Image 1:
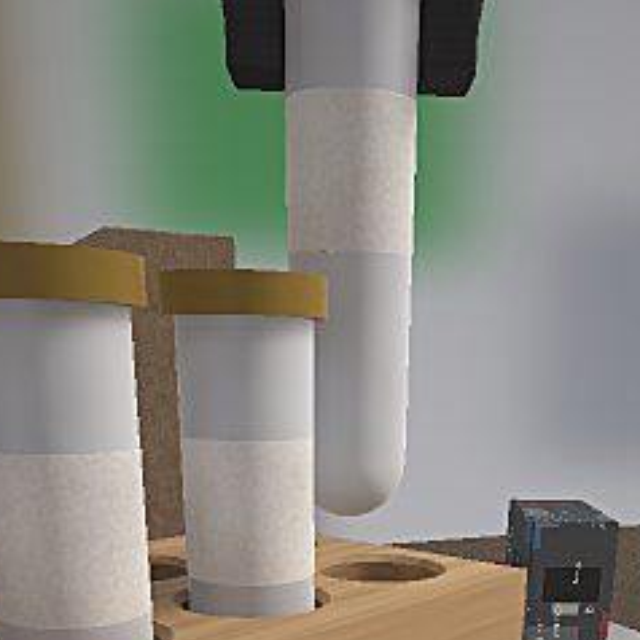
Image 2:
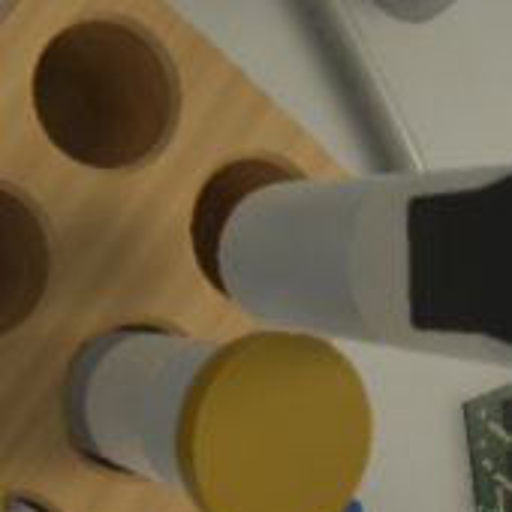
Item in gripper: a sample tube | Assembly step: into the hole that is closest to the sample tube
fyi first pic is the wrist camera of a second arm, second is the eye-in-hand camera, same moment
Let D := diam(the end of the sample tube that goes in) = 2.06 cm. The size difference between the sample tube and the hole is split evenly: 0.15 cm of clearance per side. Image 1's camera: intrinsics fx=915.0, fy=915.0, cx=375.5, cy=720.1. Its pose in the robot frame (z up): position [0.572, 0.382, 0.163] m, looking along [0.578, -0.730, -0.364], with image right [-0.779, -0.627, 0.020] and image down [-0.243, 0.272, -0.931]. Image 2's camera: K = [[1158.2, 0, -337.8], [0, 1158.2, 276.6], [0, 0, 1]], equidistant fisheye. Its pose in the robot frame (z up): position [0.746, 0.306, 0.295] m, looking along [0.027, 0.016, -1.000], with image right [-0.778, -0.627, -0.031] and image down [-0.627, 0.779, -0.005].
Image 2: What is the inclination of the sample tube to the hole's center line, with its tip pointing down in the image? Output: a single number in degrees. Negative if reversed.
-2
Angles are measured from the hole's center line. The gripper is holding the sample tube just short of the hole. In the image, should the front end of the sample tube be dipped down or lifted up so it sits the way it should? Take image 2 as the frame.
down
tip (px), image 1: (347, 514)
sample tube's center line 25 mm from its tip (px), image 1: (348, 370)
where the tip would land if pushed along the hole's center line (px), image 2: (226, 255)
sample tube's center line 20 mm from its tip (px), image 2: (322, 257)
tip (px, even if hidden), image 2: (256, 254)
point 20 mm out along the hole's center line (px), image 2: (319, 225)
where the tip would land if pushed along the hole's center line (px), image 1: (347, 571)
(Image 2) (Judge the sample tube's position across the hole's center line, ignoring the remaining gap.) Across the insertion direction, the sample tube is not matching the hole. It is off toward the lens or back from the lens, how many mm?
Toward the lens, 6.2 mm.
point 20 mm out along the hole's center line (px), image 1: (380, 460)
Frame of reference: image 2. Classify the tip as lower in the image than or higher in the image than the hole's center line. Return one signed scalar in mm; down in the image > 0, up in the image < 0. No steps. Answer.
+3.6
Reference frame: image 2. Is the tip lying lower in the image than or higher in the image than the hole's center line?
lower
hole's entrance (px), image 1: (378, 567)
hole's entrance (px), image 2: (258, 231)
